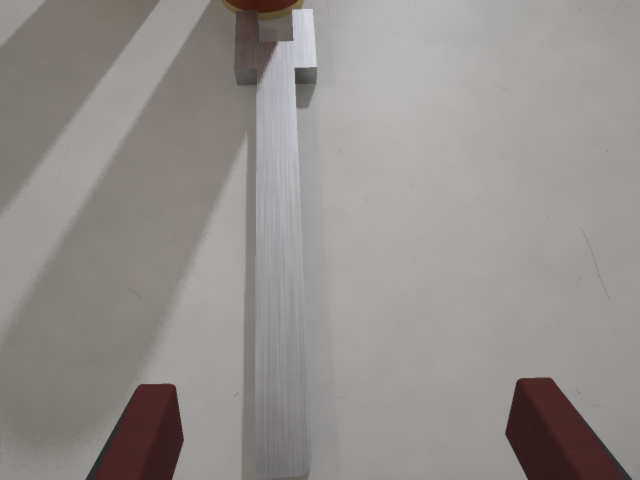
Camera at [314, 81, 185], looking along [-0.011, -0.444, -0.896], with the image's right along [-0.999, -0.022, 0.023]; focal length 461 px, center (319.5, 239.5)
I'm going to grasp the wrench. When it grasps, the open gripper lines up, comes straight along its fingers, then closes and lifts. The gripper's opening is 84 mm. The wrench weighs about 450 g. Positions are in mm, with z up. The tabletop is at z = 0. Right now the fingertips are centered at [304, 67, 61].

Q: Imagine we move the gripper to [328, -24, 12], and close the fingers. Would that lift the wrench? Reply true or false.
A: true

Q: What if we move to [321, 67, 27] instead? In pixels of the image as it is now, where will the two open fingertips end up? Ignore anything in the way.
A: [155, 423] and [418, 418]
